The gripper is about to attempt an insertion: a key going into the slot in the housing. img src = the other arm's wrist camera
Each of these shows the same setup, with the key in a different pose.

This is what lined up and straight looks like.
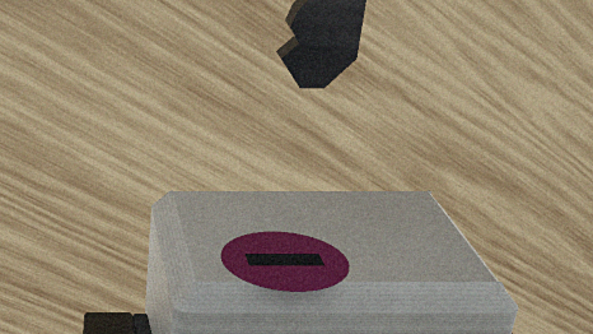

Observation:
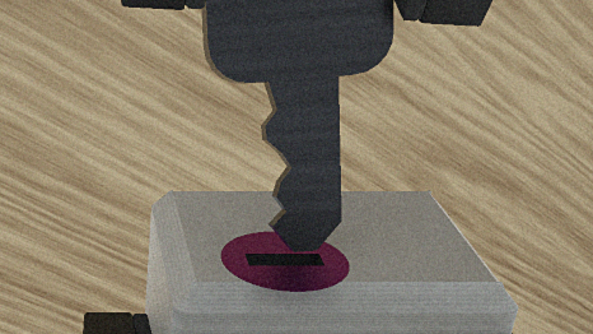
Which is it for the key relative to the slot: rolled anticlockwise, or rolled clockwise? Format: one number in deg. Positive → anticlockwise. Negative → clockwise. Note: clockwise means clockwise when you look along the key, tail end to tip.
0
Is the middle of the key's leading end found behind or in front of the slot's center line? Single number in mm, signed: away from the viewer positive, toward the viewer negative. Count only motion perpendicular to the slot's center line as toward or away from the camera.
1
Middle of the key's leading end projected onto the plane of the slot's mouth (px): (301, 260)

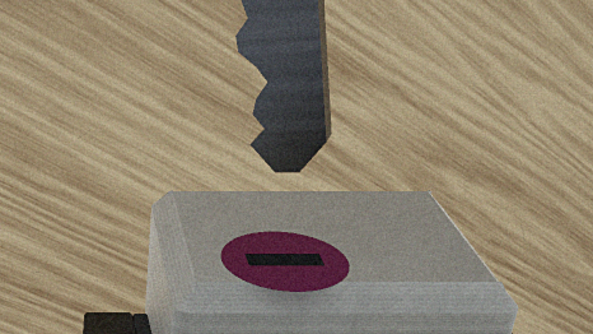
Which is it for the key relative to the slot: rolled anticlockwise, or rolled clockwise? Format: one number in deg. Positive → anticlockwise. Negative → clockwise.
-25
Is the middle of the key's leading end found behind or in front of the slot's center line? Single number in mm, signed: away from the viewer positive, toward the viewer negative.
-6
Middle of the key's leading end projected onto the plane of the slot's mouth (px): (274, 284)

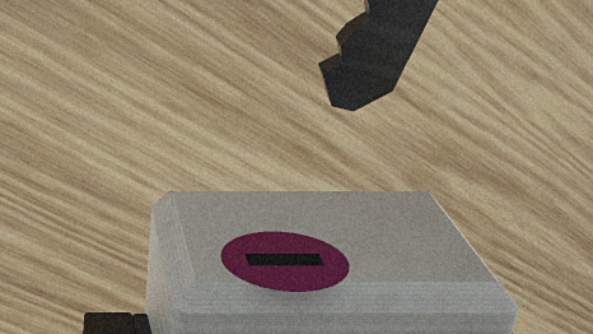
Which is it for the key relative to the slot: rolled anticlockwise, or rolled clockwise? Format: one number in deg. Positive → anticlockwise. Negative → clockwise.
0
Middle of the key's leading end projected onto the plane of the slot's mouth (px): (315, 260)

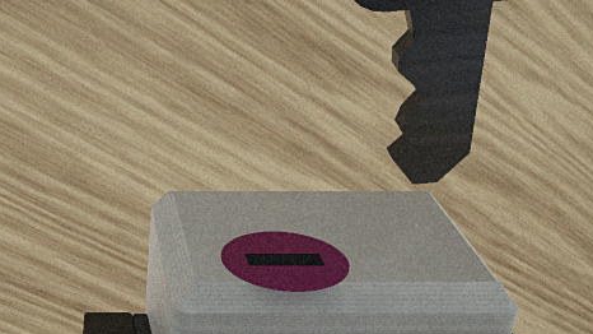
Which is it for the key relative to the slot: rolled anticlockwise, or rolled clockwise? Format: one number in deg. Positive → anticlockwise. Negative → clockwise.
-1
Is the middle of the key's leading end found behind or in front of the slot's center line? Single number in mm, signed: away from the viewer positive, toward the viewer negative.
0
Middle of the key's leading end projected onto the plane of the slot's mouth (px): (400, 278)

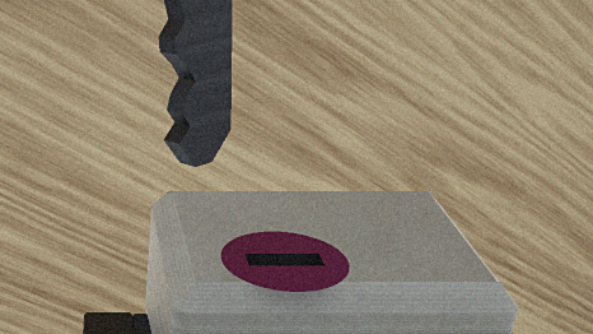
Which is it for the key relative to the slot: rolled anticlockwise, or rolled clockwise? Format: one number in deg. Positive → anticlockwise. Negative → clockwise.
36
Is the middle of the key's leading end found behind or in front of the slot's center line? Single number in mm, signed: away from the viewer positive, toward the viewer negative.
1
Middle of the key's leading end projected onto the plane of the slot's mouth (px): (188, 248)

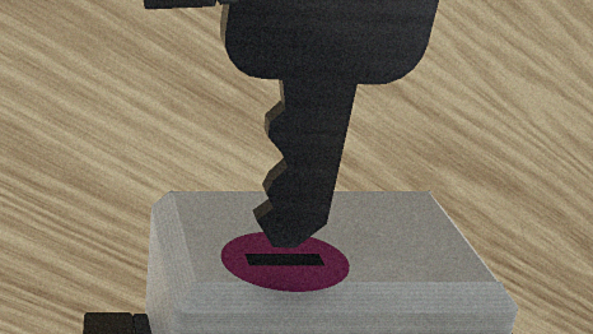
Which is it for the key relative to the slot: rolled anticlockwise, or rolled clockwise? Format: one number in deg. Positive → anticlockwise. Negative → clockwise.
-1
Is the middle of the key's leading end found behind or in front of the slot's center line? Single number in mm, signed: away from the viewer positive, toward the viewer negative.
-2
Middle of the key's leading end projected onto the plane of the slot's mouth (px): (278, 268)
